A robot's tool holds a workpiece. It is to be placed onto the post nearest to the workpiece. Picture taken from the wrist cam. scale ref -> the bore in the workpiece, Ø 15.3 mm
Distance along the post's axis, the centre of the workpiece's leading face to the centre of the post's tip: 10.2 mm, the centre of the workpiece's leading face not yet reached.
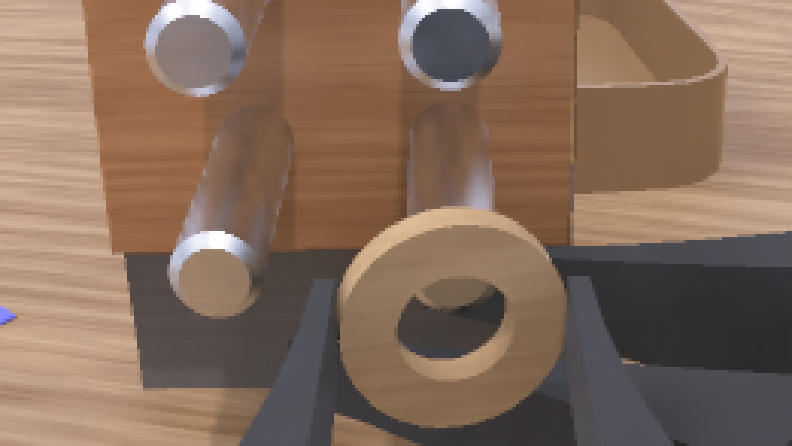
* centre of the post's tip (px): (453, 275)
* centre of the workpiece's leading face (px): (448, 309)
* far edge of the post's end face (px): (454, 307)
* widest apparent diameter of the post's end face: 73 px
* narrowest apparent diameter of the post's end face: 64 px
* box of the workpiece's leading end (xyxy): [334, 206, 558, 405]
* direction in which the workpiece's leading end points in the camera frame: [-0.19, -0.50, 0.84]
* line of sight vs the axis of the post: 27.0°
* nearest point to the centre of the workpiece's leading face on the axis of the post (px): (454, 311)
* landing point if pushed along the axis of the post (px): (447, 274)
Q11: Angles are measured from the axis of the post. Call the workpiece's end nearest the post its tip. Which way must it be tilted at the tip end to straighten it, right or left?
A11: right
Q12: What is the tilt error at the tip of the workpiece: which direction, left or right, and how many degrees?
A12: Left, 10.0°
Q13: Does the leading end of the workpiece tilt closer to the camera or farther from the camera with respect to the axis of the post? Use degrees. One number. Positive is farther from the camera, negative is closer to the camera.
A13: -1.7
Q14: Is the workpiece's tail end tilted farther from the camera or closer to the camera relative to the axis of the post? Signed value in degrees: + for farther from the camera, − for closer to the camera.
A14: 1.7
